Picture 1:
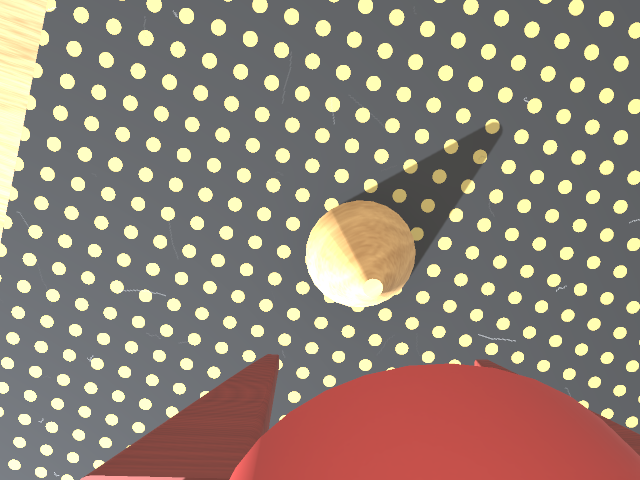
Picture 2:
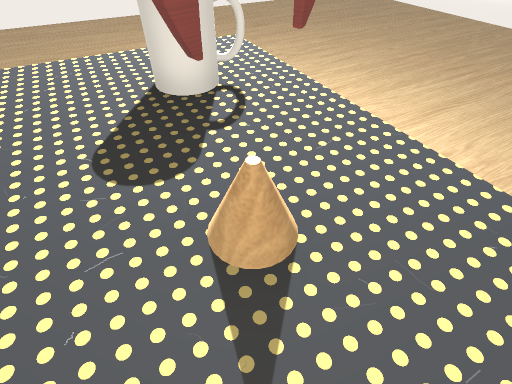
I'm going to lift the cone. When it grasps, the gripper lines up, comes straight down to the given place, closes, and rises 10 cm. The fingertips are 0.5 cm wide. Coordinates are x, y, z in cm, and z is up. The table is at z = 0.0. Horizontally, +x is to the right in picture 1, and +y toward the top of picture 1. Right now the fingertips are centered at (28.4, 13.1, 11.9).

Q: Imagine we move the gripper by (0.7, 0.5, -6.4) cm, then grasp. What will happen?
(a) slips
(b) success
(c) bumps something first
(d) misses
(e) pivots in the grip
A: b
